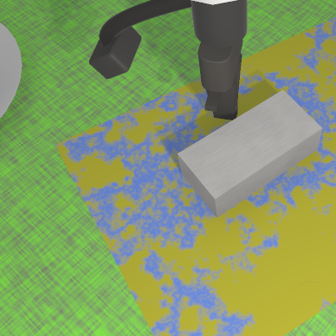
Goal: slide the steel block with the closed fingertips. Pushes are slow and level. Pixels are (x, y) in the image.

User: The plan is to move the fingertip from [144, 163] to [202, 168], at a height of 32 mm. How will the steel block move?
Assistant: It slides, and turns counterclockwise by about 10° (seen from above).
